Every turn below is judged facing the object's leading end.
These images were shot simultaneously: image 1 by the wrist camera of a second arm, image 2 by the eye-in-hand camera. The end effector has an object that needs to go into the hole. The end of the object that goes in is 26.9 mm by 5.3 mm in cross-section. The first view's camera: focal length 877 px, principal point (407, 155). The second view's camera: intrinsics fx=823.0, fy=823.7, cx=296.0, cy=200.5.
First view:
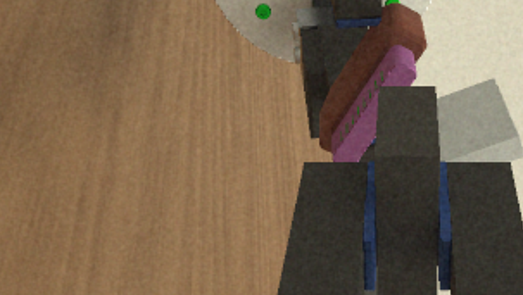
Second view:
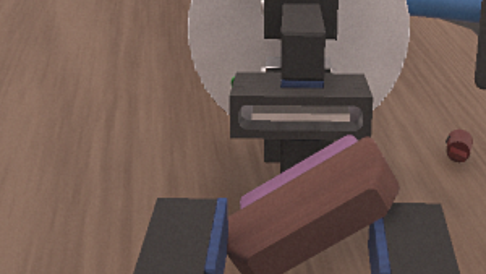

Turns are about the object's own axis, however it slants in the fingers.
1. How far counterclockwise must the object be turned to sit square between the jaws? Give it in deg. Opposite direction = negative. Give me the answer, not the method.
+31
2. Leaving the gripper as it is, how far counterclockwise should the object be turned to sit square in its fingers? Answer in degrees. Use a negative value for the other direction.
+31
